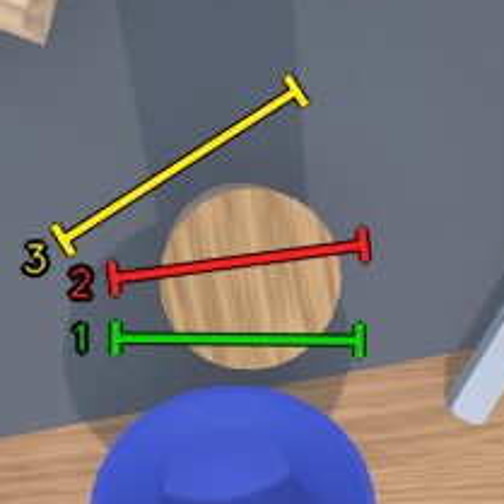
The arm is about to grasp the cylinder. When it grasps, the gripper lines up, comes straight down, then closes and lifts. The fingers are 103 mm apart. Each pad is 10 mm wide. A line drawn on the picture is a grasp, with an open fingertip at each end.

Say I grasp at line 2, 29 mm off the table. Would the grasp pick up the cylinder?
Yes.
